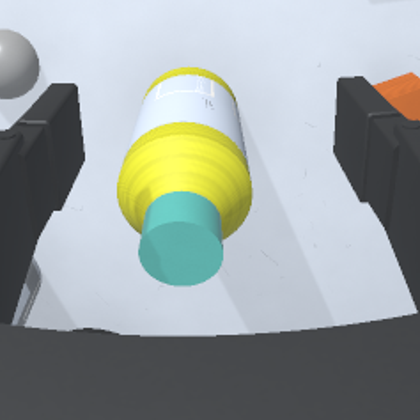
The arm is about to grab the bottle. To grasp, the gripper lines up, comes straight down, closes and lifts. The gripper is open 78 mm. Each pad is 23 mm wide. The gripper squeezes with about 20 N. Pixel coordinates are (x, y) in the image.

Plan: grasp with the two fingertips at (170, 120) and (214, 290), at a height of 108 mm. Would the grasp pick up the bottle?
Yes
